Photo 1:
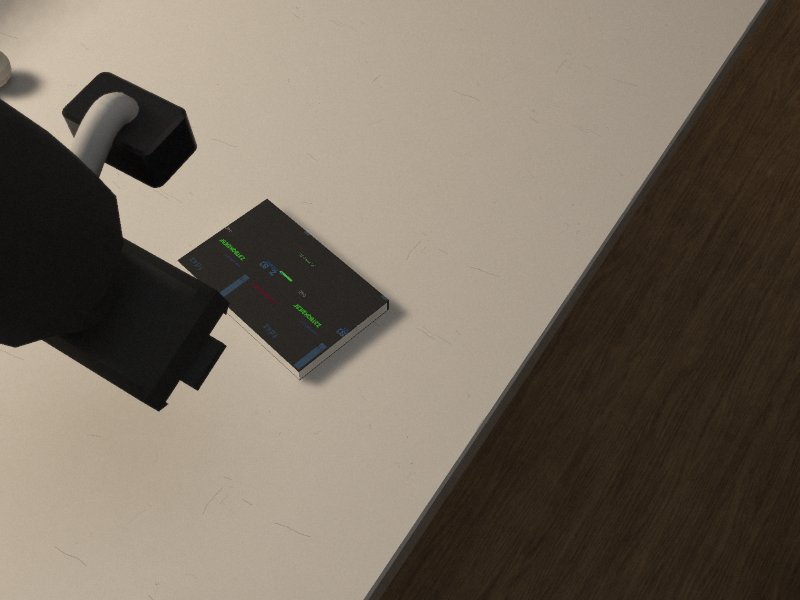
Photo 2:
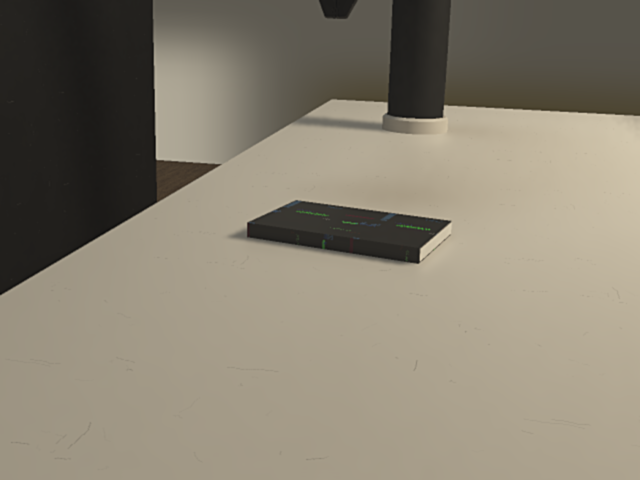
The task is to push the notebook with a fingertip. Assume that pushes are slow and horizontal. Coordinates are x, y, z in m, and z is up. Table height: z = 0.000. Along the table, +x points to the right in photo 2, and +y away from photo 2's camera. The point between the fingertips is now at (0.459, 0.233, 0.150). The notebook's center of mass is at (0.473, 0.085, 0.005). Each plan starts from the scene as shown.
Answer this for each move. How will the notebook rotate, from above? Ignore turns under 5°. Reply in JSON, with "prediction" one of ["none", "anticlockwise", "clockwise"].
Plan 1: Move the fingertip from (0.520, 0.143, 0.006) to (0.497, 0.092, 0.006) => {"prediction": "clockwise"}
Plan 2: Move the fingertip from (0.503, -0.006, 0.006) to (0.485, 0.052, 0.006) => {"prediction": "anticlockwise"}
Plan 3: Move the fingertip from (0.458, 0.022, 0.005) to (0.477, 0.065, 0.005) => {"prediction": "anticlockwise"}
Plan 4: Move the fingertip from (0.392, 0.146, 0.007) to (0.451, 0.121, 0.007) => {"prediction": "clockwise"}
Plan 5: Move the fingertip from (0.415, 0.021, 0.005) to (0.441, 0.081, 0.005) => {"prediction": "clockwise"}
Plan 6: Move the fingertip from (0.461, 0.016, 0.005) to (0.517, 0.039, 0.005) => {"prediction": "anticlockwise"}
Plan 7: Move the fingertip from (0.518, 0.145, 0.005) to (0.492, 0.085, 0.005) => {"prediction": "clockwise"}
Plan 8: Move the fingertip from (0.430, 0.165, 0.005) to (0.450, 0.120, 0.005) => {"prediction": "anticlockwise"}
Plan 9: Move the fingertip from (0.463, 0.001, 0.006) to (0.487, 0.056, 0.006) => {"prediction": "anticlockwise"}
